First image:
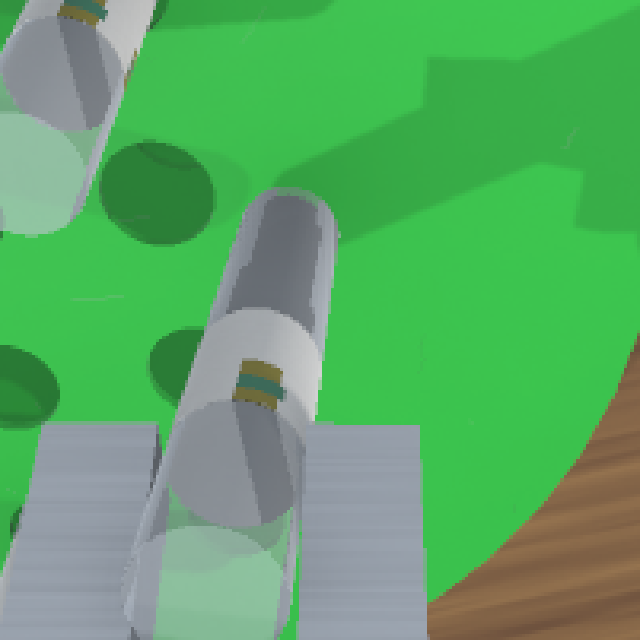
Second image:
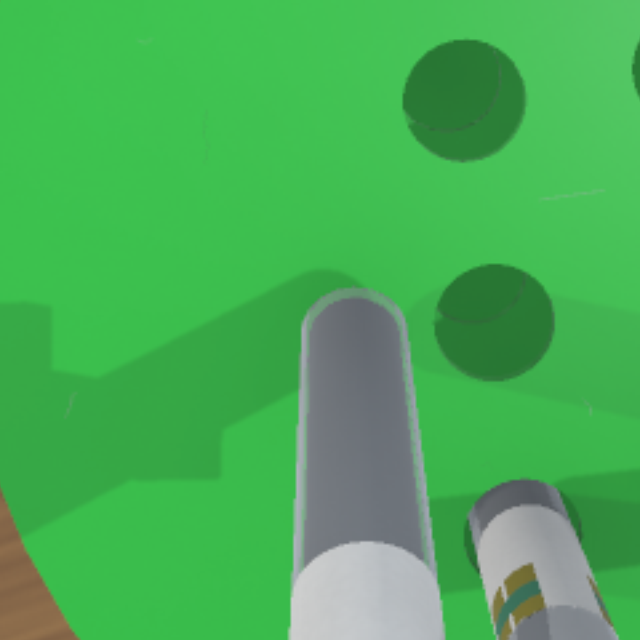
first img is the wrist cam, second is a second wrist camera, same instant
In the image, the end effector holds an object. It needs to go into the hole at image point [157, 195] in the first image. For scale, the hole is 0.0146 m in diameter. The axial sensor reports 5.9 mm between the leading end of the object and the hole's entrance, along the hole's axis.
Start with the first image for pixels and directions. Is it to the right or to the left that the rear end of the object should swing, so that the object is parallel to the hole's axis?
right
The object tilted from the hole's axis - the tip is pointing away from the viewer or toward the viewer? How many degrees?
11° away
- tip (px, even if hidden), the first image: [289, 232]
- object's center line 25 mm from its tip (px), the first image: [273, 303]
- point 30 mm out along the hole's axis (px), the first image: [120, 325]
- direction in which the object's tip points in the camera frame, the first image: [-0.01, -0.48, 0.88]
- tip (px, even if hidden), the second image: [354, 330]
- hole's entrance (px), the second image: [494, 323]
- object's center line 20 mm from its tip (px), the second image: [358, 434]
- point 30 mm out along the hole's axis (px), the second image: [536, 424]
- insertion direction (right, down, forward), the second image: [-0.01, -0.12, 0.99]
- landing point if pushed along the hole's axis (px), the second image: [353, 313]
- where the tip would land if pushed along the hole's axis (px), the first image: [292, 208]
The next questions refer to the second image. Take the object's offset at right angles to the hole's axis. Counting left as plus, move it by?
-16.2 mm
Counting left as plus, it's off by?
16.2 mm
